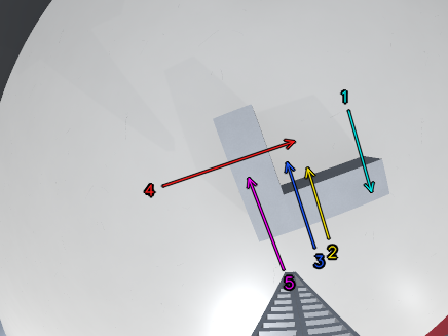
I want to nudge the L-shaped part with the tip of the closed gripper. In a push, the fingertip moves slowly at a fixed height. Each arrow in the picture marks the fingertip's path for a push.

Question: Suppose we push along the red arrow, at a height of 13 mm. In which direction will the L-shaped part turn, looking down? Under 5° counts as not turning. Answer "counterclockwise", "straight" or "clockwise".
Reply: clockwise
